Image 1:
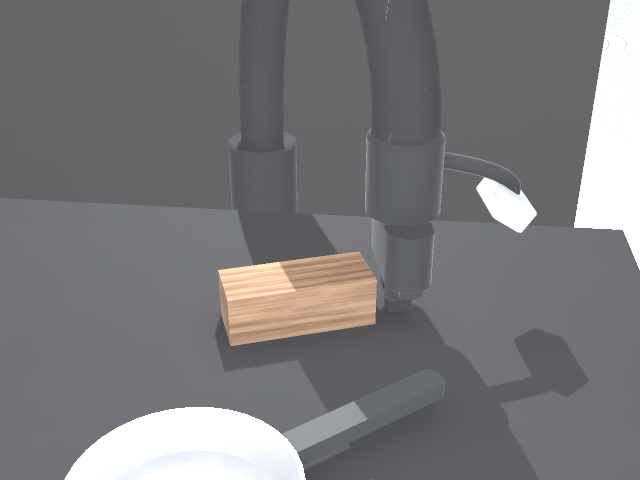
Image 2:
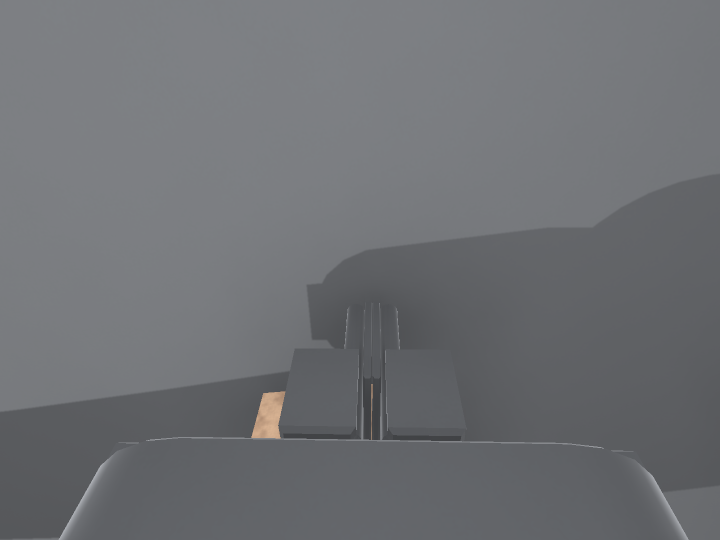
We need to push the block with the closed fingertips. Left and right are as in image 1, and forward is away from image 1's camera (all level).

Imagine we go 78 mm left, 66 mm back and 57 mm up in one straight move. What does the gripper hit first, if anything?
The block
